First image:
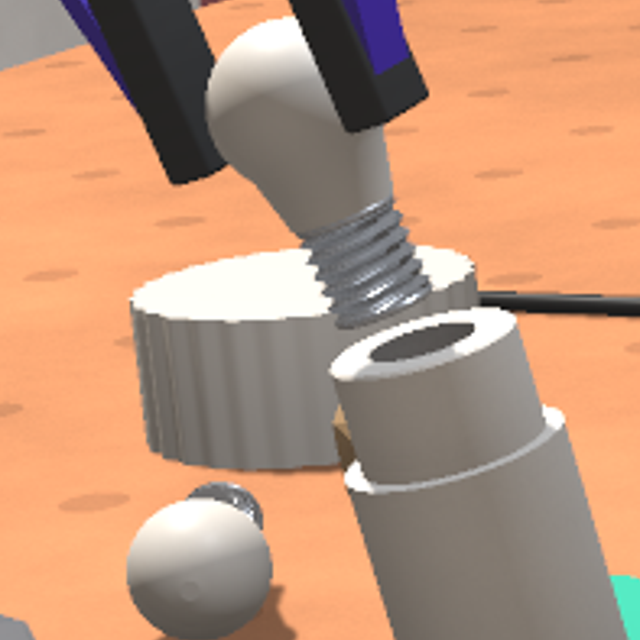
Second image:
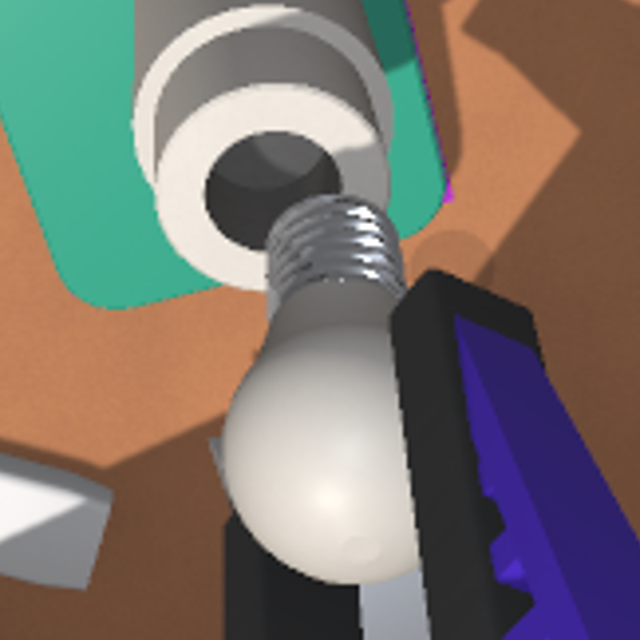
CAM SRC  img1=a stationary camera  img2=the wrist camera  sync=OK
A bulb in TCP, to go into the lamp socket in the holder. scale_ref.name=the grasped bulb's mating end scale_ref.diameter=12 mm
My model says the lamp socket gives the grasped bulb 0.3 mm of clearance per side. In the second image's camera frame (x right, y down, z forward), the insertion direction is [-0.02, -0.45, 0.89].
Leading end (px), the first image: [386, 309]
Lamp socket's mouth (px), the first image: [422, 341]
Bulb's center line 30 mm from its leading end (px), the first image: [276, 60]
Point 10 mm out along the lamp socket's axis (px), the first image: [397, 258]
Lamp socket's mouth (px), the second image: [273, 193]
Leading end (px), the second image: [332, 244]
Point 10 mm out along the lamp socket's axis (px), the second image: [282, 251]
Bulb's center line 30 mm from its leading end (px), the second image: [356, 504]
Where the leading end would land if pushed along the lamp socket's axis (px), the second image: [325, 211]
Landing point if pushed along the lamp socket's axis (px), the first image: [400, 357]
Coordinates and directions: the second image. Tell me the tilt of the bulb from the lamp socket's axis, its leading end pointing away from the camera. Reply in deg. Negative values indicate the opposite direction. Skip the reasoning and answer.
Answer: -7
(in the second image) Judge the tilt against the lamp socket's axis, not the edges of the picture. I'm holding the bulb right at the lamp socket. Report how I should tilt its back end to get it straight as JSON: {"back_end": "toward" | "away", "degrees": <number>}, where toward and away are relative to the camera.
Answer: {"back_end": "toward", "degrees": 7}
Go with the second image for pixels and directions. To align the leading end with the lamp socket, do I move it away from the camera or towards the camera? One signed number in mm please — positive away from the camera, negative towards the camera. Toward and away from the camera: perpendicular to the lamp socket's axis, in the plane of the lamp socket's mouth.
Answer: -3
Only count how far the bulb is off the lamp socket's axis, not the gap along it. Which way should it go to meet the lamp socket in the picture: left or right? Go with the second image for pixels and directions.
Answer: Left
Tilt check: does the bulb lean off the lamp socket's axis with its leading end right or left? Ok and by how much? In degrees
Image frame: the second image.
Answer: Right, 4°
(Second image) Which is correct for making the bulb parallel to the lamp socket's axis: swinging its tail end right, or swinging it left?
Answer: Right
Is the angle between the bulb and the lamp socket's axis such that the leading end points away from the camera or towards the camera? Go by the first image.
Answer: Towards
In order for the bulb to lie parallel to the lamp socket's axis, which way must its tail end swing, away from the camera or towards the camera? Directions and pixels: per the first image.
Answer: Towards
